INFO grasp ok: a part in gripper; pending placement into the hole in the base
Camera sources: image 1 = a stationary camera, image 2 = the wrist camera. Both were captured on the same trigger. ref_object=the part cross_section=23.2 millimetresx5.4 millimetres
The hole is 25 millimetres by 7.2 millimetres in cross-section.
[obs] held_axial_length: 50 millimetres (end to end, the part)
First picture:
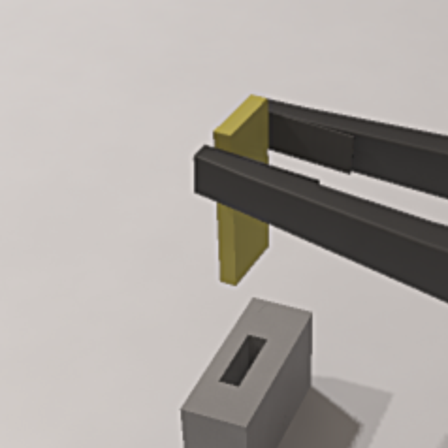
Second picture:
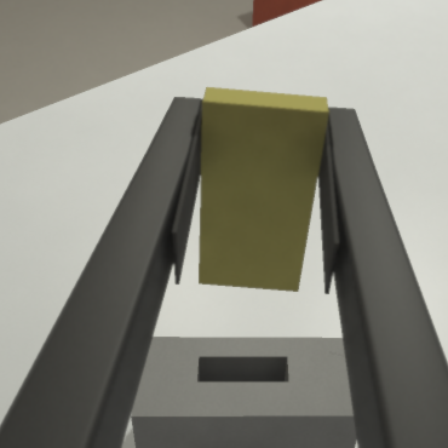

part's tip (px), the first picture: (245, 264)
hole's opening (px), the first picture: (243, 360)
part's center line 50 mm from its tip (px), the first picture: (241, 115)
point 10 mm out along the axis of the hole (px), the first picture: (242, 337)
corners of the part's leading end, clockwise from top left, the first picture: (253, 242), (269, 246), (236, 287), (219, 282)
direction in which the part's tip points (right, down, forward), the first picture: [-0.03, 0.72, 0.69]
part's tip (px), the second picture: (249, 279)
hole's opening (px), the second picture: (243, 369)
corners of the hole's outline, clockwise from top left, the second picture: (199, 356), (287, 356), (289, 381), (197, 381)
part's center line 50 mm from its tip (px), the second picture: (266, 100)
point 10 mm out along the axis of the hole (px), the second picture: (244, 347)
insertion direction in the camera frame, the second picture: [-0.06, 0.84, 0.54]
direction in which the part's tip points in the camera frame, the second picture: [-0.08, 0.84, 0.53]
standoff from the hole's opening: 39.8 mm
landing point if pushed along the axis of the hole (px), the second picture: (243, 374)
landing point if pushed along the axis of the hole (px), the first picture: (248, 361)
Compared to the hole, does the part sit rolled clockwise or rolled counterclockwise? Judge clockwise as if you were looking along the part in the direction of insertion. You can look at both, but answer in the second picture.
clockwise
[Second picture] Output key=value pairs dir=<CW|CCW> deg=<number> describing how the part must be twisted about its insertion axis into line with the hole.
dir=CCW deg=4
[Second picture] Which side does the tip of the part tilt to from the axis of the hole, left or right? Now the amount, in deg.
left, 1 degree
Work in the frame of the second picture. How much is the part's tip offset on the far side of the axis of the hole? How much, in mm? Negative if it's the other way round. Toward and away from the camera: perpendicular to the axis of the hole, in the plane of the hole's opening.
-1.6
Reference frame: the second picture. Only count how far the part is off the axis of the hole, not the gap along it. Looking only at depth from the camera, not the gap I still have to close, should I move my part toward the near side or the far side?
Toward the far side.
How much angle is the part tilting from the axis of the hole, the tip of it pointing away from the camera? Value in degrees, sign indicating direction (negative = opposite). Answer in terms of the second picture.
0
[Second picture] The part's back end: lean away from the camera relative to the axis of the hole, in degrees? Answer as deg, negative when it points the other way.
0
